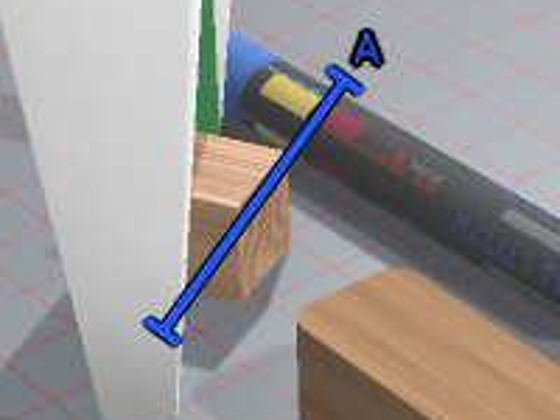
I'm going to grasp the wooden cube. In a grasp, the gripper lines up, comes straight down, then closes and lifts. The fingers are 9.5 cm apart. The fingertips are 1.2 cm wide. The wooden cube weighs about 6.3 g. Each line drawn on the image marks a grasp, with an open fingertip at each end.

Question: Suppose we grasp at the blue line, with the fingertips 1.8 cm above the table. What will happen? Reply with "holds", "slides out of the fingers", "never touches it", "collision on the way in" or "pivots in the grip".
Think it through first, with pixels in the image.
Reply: Open fingertips: [162, 331] and [344, 80]
Way in: clear.
The fingers overlap it by 0.4 cm from their tips.
Width at the pads: 2.1 cm
Once gripped, the pads press on it head-on.
Weight: about 6.3 g
Center of mass: [213, 215], 0.9 cm horizontally from the middle of where it's gripped
The pads can hold that.
Answer: holds
